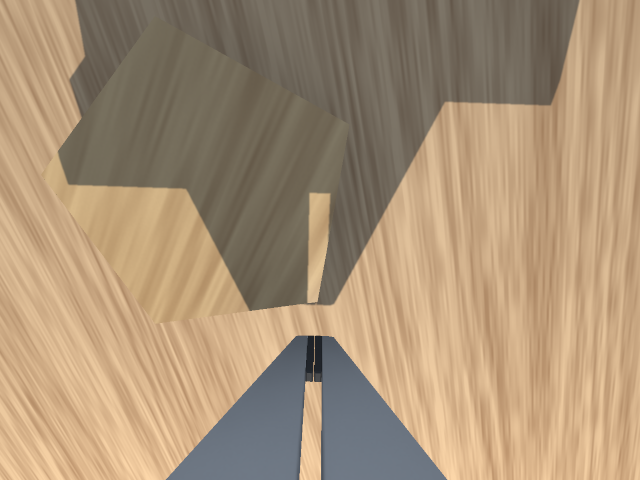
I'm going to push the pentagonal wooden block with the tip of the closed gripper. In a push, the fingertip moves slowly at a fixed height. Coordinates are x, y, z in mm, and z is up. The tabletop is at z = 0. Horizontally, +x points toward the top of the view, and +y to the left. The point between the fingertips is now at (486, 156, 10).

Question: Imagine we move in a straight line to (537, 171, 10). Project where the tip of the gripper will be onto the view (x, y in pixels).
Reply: (265, 203)

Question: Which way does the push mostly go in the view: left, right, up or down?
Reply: up

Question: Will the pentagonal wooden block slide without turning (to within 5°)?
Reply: No.

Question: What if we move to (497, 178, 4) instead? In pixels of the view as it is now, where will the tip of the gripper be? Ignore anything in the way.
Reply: (254, 306)
